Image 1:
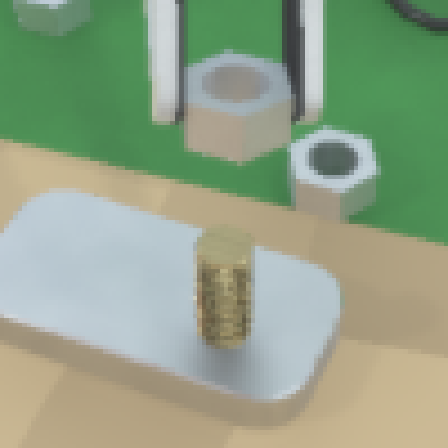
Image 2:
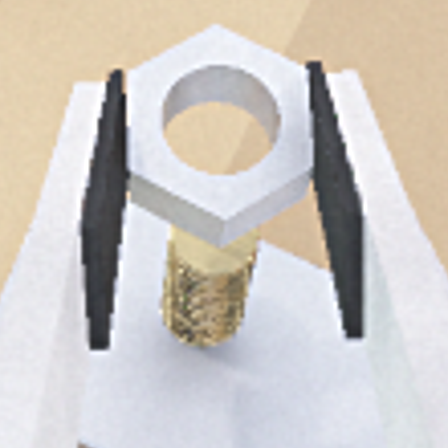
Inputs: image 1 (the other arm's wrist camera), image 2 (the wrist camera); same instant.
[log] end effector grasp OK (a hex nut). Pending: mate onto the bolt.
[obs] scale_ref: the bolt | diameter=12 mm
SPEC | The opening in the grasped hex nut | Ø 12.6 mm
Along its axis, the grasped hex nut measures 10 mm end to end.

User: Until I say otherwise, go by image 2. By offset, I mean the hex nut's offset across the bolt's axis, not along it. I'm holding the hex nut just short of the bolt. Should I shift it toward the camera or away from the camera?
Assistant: I should shift it away from the camera.
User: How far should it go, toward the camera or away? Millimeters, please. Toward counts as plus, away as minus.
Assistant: -3.8 mm
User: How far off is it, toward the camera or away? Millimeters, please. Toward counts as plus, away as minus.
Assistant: +3.8 mm
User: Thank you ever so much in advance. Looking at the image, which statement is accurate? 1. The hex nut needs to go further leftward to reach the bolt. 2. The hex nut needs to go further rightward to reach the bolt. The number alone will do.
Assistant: 2
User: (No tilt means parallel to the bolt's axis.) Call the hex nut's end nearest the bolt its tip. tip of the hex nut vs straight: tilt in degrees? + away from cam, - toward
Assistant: +8°
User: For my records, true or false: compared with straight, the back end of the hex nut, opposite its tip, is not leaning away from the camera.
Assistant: True
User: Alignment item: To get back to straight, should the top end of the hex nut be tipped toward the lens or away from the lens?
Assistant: The top end should be tipped 8° away from the lens.
